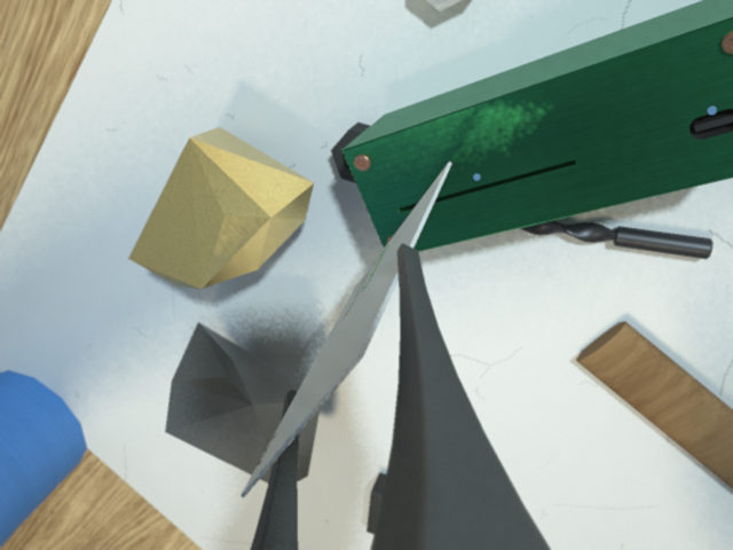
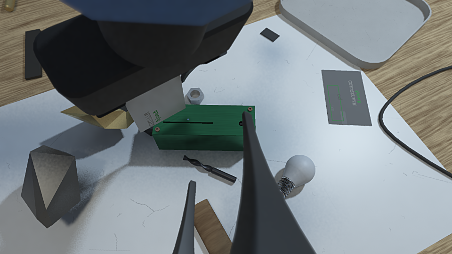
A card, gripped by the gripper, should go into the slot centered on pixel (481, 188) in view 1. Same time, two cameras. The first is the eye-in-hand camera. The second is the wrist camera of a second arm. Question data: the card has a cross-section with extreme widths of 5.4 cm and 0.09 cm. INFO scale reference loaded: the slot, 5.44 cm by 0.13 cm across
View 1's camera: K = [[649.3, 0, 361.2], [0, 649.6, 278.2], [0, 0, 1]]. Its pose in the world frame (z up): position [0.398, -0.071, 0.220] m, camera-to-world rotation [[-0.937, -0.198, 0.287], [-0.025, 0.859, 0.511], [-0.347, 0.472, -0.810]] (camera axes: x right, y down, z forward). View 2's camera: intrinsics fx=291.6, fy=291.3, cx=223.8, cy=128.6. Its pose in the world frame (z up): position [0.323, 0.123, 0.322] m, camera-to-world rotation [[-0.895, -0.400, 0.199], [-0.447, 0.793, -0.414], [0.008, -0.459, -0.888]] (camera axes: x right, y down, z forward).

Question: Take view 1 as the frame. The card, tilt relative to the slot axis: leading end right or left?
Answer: left

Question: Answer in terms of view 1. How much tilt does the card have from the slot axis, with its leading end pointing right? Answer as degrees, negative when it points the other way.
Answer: -3.7

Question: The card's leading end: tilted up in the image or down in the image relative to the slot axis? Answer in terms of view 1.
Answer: up

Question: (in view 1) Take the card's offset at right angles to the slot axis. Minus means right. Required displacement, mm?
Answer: -21.4 mm

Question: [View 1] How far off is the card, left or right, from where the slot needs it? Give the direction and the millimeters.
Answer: 21.4 mm left

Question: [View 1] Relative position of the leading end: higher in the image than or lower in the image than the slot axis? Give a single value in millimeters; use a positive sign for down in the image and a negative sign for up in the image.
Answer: 12.5

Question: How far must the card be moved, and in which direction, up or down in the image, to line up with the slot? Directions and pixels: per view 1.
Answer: 12.5 mm up

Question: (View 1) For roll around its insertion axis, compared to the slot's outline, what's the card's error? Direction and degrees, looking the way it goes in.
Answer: Counterclockwise 34.7°
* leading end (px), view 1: [399, 229]
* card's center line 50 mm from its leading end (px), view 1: [349, 327]
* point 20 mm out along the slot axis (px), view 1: [466, 215]
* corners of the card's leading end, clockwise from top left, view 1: [446, 165], [449, 166], [359, 285], [357, 283]
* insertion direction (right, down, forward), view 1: [0.35, -0.47, 0.81]
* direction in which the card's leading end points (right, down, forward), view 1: [0.29, -0.52, 0.80]
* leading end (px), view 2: [163, 119]
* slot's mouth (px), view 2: [187, 122]
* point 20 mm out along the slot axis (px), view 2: [185, 113]
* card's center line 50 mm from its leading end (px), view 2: [155, 96]
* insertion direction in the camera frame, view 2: [-0.01, 0.46, 0.89]
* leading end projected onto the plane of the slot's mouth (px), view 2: [165, 124]
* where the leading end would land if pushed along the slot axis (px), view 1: [409, 216]
